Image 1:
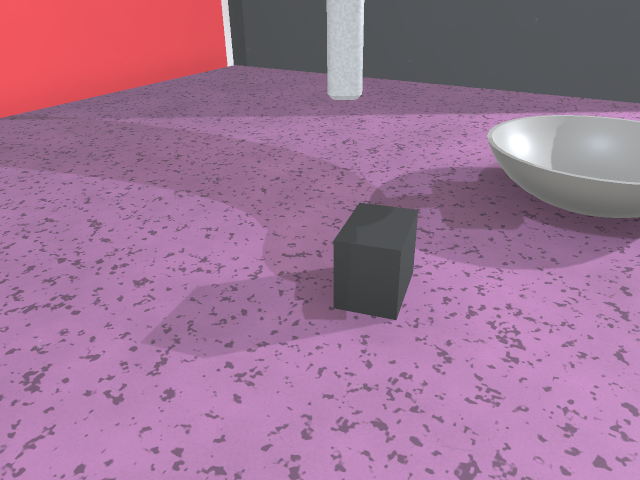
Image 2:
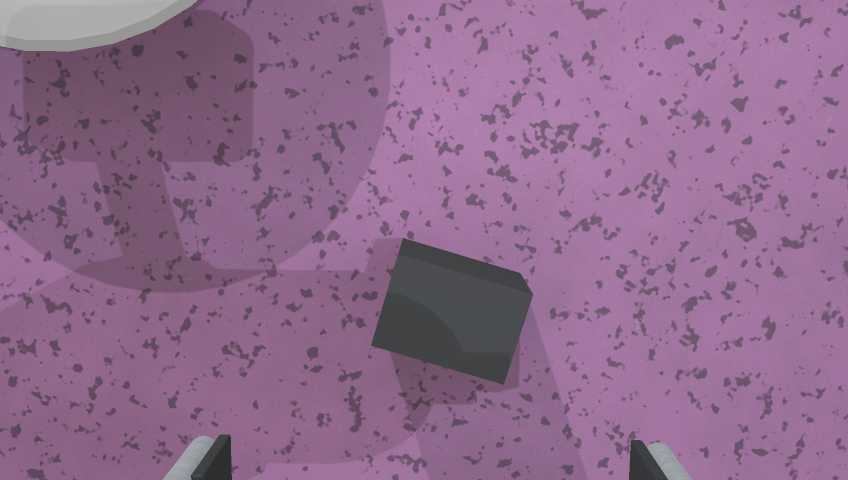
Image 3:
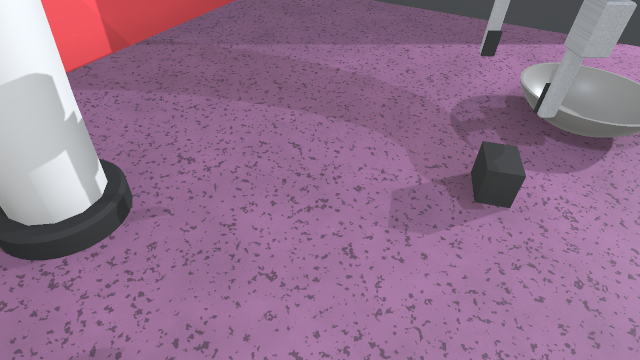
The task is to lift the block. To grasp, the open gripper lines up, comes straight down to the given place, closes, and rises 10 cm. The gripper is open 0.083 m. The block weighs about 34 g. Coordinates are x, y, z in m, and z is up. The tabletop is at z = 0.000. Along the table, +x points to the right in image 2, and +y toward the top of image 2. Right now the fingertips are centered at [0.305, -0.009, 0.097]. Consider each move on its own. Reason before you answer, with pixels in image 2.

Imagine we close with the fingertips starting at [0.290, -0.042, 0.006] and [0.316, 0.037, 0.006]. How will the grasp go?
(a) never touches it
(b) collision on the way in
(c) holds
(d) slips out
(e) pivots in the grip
Open fingertips: [385, 439] and [464, 202]
Their height above the table: 0.006 m
Way in: clear.
The fingers overlap it by 0.028 m from their tips.
Width at the pads: 0.027 m
Once gripped, the pads press on it head-on.
Weight: about 34 g
Center of mass: [450, 306], 0.005 m horizontally from the middle of where it's gripped
The pads can hold that.
Answer: c

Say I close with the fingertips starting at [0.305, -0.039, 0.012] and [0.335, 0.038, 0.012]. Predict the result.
Open fingertips: [430, 438] and [529, 199]
Their height above the table: 0.012 m
Way in: clear.
The fingers overlap it by 0.022 m from their tips.
Width at the pads: 0.027 m
Once gripped, the pads press on it head-on.
Weight: about 34 g
Center of mass: [450, 306], 0.011 m horizontally from the middle of where it's gripped
The pads can hold that.
Answer: It's held firmly, and lifts cleanly.

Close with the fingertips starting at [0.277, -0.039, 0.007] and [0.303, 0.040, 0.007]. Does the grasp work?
Open fingertips: [345, 431] and [423, 191]
Their height above the table: 0.007 m
Way in: clear.
The fingers overlap it by 0.027 m from their tips.
Width at the pads: 0.028 m
Once gripped, the pads press on it about 5° from head-on.
Weight: about 34 g
Center of mass: [450, 306], 0.019 m horizontally from the middle of where it's gripped
The pads can hold that.
Answer: Yes
